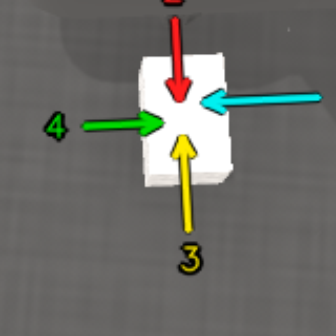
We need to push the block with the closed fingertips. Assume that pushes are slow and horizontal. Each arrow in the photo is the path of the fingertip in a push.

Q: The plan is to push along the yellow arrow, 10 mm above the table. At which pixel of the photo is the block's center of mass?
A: (183, 121)

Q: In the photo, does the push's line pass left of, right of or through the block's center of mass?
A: Through it

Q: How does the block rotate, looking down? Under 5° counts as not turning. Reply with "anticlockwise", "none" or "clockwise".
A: none
